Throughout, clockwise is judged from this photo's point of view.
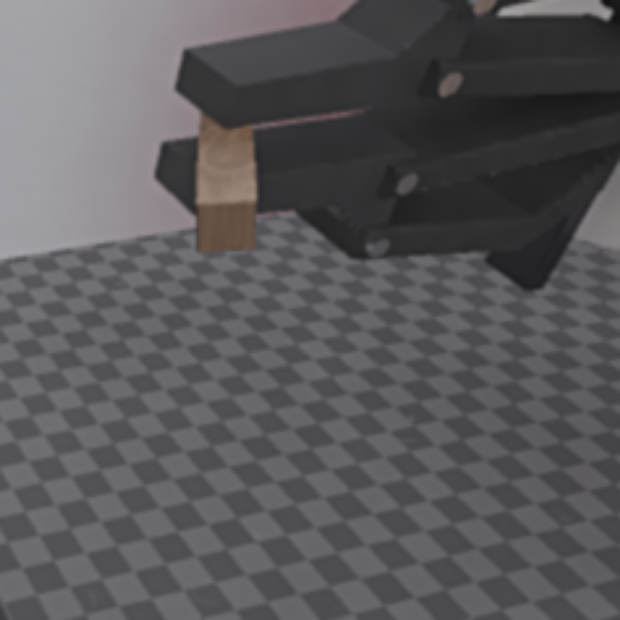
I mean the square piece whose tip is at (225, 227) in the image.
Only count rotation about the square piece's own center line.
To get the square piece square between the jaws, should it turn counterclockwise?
No
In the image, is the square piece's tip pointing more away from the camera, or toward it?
Toward
